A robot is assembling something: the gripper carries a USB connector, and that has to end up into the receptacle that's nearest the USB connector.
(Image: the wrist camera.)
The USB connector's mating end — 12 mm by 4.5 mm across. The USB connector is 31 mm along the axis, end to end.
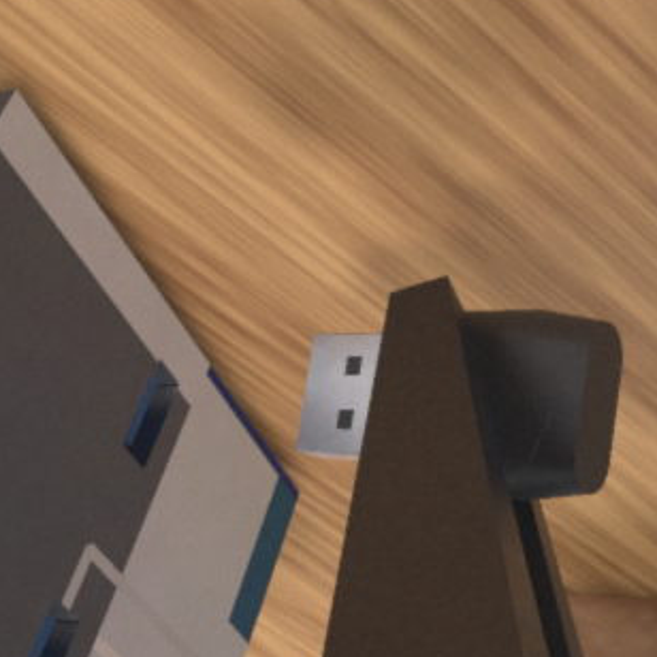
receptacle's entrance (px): (152, 413)
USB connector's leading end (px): (317, 395)
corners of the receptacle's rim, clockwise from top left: (160, 357), (179, 384), (143, 470), (122, 444)
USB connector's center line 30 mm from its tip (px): (588, 406)
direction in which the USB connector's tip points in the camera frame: [-0.79, -0.04, 0.61]

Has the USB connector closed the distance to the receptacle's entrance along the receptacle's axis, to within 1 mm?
no
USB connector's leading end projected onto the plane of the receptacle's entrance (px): (111, 405)

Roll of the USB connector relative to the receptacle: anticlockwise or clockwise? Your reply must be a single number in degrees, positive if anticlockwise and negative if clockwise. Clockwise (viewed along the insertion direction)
26

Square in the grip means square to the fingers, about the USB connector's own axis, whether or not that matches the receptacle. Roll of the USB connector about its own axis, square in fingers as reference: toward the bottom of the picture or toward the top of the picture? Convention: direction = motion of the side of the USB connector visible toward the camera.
down

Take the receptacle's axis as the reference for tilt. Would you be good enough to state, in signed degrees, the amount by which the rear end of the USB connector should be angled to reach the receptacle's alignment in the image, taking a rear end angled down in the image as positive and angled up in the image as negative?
-4°

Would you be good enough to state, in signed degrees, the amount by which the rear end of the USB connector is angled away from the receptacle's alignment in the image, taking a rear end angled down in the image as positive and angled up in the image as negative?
+4°

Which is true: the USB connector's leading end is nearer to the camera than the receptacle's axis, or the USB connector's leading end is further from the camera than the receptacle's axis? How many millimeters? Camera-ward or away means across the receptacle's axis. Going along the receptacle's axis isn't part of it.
nearer, 7.4 mm

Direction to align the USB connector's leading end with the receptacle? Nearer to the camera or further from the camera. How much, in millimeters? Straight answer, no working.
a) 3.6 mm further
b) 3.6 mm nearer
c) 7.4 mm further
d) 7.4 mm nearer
c

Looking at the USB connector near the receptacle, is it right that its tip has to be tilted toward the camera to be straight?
Yes

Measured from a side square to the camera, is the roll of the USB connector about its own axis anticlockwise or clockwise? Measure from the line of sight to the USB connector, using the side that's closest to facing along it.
clockwise
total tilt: 11°
